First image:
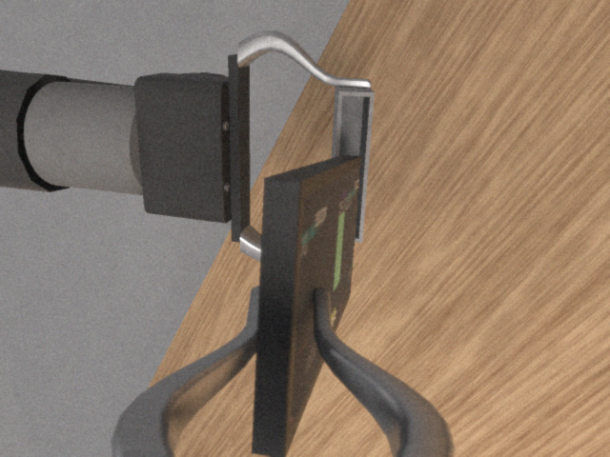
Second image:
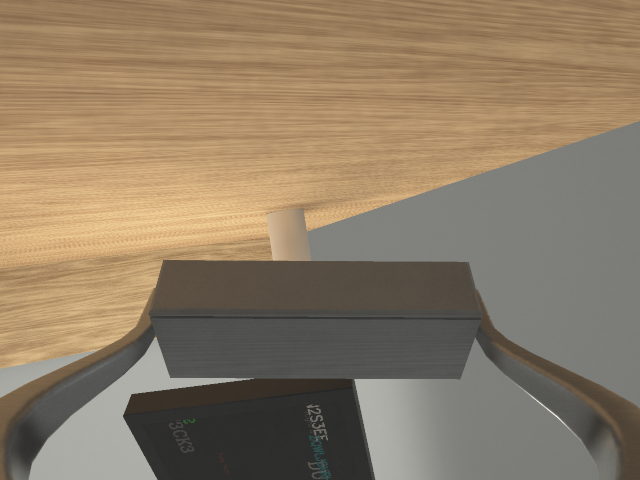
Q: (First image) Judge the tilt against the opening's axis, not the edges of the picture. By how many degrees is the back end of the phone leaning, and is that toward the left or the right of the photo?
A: 8°, toward the left.
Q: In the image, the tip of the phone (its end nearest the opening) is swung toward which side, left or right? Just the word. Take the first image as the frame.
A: right
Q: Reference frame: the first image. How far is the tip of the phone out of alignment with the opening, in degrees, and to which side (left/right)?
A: 8 degrees, right
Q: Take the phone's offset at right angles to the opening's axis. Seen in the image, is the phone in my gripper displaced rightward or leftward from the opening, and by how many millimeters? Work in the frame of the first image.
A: Leftward, 9.4 mm
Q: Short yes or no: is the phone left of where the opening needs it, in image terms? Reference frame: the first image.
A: Yes
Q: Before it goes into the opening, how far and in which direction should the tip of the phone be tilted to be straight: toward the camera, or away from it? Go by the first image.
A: 14° toward the camera
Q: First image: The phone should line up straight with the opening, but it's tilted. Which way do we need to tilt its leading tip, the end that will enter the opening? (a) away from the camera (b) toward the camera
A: b
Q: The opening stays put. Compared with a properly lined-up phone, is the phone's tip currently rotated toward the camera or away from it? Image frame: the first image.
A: The tip is rotated 14° away from the camera.
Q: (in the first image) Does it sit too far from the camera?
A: Yes.
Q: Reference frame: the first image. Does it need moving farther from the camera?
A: No.
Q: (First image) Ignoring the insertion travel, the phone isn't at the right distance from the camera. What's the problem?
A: It's too far from the camera.
